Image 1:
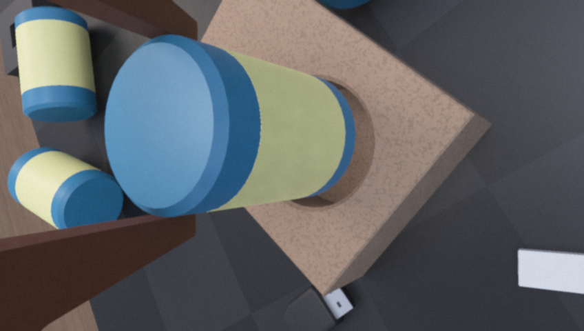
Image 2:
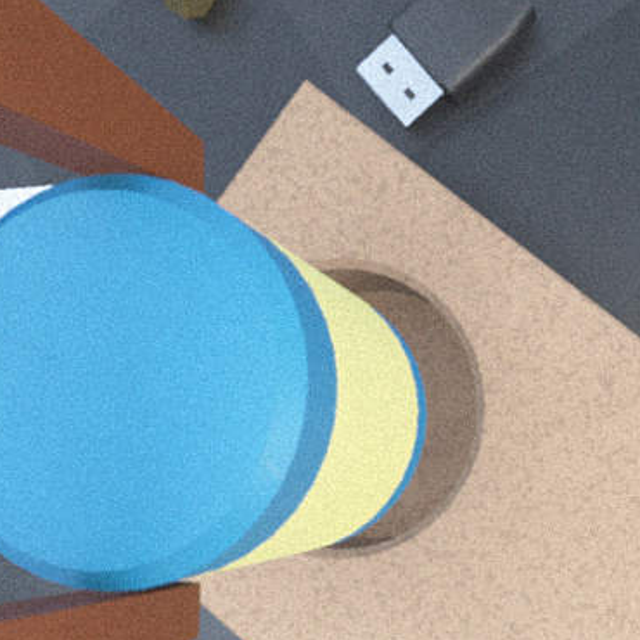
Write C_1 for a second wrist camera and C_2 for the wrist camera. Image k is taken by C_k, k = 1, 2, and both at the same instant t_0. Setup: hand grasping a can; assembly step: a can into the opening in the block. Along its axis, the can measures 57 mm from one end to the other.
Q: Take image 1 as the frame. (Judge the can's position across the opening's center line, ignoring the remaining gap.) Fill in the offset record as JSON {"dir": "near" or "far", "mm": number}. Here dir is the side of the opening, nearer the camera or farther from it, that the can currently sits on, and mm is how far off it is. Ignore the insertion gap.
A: {"dir": "near", "mm": 2}
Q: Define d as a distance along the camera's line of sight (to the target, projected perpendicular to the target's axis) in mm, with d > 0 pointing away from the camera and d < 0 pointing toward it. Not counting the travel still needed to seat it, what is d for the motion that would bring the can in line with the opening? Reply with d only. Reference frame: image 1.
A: 2
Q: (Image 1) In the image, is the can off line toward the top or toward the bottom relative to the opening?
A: Toward the top
